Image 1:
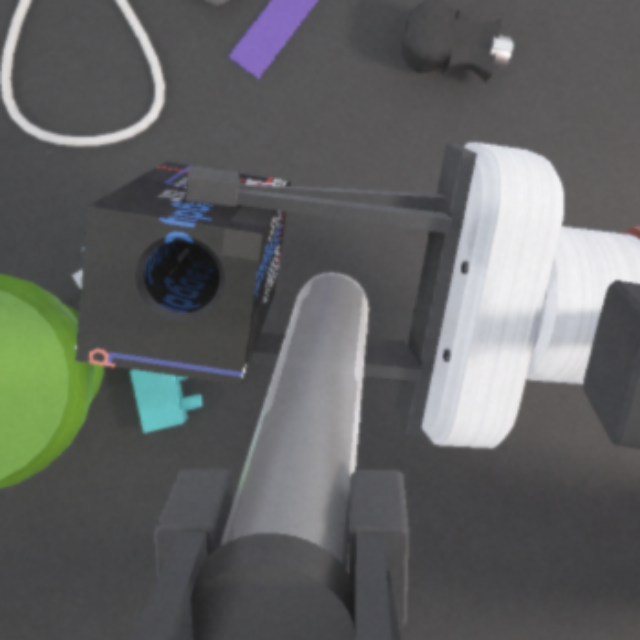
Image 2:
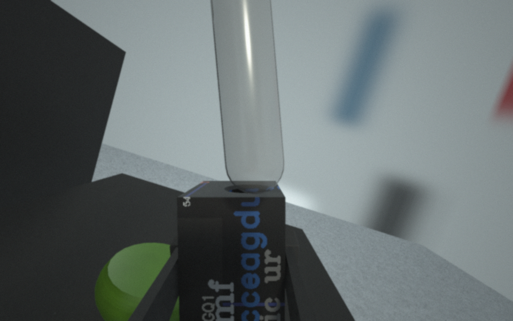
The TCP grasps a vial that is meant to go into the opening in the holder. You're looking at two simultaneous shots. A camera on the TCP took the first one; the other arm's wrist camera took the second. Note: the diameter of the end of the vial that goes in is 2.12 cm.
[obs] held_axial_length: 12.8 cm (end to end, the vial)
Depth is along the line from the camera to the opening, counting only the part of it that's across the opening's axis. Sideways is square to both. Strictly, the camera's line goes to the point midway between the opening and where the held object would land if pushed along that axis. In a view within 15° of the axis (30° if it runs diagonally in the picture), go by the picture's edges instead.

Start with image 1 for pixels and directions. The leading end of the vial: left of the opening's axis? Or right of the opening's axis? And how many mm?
45.4 mm right

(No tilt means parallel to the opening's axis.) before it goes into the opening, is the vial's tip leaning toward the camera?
yes

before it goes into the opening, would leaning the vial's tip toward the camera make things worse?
yes

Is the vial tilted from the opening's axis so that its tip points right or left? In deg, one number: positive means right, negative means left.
0
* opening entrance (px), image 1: (180, 278)
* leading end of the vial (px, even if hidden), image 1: (334, 295)
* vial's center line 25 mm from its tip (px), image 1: (327, 330)
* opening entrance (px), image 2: (248, 188)
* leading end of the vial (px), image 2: (257, 193)
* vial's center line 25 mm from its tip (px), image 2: (251, 123)
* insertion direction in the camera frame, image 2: [0.00, 1.00, 0.05]
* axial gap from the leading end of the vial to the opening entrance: 7.1 mm
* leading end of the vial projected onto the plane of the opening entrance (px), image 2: (257, 212)
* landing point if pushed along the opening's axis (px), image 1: (335, 287)

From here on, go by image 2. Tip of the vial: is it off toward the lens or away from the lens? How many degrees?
Toward the lens, 2°

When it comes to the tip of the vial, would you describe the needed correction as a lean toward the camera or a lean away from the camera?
Away
